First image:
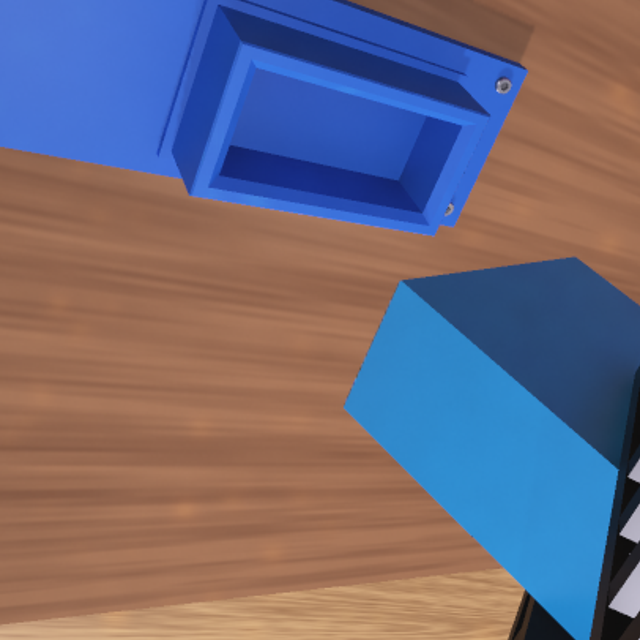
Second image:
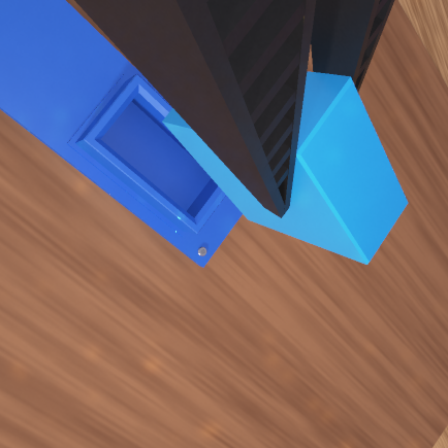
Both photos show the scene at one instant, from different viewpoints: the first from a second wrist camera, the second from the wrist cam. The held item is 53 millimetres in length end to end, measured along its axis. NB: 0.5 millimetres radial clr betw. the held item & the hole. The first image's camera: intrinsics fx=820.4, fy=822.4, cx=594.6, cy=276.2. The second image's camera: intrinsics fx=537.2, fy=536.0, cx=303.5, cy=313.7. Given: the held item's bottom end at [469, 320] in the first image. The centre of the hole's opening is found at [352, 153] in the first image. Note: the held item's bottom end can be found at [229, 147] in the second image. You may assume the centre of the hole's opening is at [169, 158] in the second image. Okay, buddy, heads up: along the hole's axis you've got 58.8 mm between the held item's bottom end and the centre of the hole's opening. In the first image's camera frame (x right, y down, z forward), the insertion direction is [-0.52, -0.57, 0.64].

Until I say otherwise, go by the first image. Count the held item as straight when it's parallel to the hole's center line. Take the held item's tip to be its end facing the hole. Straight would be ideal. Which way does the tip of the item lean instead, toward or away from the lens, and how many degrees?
Toward the lens, 15.2°
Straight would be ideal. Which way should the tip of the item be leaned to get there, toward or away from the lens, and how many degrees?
Away from the lens, 15.2°
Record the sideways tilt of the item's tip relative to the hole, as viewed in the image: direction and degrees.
Left, 12.9°
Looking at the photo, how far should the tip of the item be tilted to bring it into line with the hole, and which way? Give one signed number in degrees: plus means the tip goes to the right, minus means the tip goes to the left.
12.9°
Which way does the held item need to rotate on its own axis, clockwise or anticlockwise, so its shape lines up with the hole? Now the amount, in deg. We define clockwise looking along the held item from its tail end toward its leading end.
0.0°
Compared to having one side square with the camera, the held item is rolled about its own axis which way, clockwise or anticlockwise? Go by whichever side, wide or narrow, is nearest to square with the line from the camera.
anticlockwise
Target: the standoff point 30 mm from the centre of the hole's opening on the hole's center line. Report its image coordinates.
[404, 229]
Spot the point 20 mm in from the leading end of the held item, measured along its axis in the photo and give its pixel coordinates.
[556, 395]
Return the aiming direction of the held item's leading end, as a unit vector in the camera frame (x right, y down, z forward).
[-0.74, -0.56, 0.37]
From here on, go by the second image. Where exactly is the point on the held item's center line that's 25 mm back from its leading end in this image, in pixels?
[285, 162]
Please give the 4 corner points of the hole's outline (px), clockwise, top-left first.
[139, 91], [228, 175], [196, 218], [101, 138]
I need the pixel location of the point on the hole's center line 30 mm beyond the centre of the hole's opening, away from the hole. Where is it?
[195, 153]
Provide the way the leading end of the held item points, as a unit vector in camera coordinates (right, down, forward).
[-0.72, -0.35, 0.60]
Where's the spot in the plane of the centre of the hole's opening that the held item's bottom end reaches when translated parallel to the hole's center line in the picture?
[169, 157]
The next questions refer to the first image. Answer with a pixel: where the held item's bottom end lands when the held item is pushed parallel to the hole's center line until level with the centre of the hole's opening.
[352, 151]
